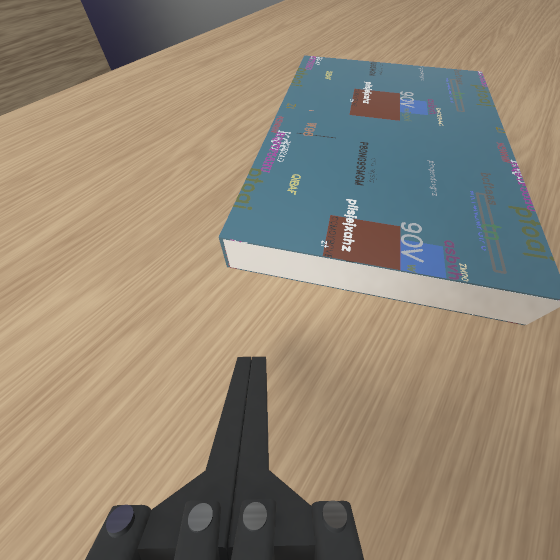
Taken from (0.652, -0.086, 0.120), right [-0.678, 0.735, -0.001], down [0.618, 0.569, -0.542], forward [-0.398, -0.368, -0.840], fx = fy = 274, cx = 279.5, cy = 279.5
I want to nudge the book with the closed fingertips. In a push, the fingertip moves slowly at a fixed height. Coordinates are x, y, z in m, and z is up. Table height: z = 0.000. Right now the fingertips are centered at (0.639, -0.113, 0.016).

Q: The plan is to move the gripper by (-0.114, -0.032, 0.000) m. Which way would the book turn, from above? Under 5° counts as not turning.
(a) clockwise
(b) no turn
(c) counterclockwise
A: b

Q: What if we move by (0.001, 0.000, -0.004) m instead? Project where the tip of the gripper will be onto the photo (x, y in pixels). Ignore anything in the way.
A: (252, 372)

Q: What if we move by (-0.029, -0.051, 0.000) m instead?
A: (222, 251)
